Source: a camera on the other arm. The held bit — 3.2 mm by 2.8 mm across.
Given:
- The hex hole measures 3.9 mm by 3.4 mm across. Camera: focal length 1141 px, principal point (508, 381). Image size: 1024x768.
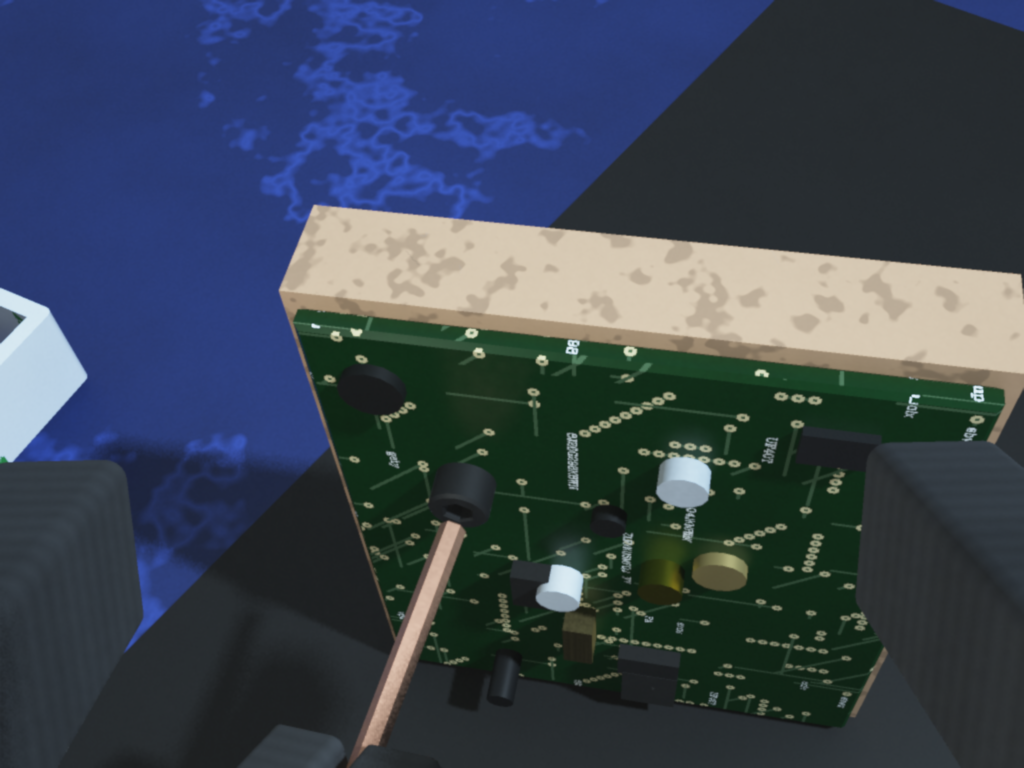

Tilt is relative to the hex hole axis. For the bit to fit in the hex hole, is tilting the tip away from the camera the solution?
Yes
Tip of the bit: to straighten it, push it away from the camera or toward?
Away
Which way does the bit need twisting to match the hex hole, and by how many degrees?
Clockwise, 19°
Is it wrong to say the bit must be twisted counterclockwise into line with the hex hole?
Yes
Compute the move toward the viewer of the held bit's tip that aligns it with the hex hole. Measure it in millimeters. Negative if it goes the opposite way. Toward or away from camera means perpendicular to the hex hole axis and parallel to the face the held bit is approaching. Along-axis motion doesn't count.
-0.5
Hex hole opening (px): (457, 513)
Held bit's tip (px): (453, 526)
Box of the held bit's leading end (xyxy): [441, 519, 465, 532]
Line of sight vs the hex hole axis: 62 degrees
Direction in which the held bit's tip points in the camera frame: [0.30, -0.80, 0.51]
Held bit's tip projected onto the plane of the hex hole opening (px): (457, 511)
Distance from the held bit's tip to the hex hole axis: 0.5 mm
